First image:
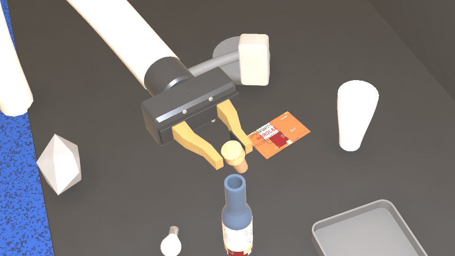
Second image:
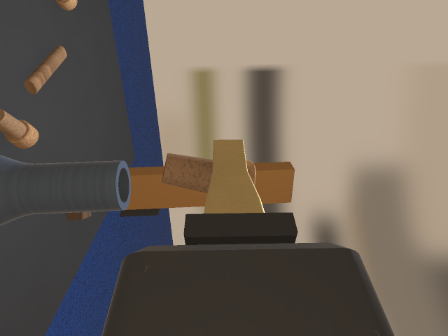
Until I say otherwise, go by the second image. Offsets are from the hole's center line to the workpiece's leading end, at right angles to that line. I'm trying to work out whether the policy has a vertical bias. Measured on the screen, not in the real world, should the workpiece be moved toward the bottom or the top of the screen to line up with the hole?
Bottom

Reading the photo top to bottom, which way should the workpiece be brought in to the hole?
Toward the bottom

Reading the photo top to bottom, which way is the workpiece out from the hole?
Toward the top

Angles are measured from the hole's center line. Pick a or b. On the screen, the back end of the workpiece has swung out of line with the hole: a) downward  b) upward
a

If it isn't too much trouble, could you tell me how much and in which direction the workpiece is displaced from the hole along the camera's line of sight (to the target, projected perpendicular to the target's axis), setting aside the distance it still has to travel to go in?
6.4 mm toward the camera

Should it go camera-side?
No.

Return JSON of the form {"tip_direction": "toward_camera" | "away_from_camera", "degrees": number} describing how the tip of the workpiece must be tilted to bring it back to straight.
{"tip_direction": "away_from_camera", "degrees": 11}

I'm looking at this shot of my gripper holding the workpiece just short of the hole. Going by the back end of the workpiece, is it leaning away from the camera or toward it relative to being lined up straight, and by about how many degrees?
Away from the camera, 11°

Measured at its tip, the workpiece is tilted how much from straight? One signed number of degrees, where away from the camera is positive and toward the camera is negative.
-11°
